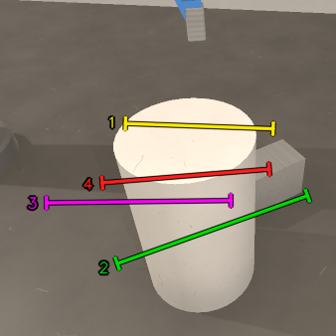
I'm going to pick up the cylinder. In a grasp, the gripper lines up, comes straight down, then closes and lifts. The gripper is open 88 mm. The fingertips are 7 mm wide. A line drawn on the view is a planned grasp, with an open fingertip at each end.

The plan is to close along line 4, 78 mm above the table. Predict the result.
It's held firmly, and lifts cleanly.
